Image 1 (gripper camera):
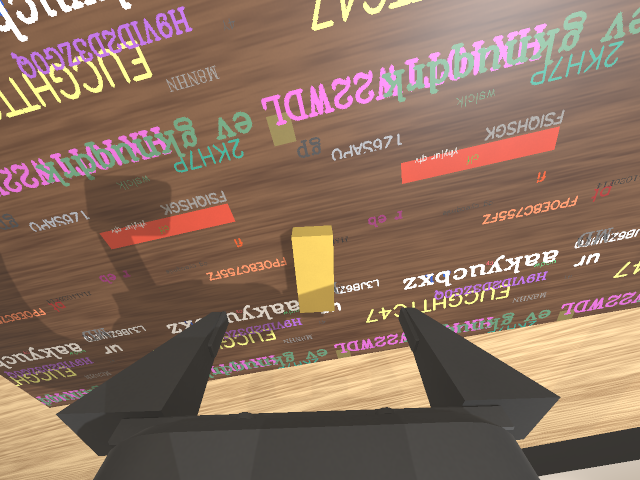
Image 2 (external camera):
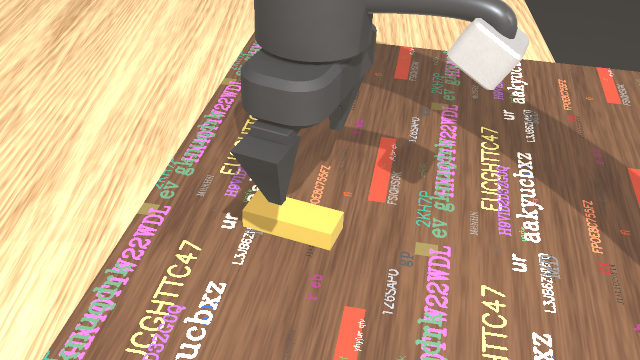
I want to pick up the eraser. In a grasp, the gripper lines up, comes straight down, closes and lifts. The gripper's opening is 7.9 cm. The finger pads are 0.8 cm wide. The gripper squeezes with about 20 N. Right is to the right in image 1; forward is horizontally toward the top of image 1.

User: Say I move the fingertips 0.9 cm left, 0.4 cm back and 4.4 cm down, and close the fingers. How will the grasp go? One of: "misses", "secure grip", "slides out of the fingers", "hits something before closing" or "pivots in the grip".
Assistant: secure grip

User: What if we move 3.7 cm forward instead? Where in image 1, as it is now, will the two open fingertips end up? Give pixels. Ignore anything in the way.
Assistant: (209, 247) and (414, 244)
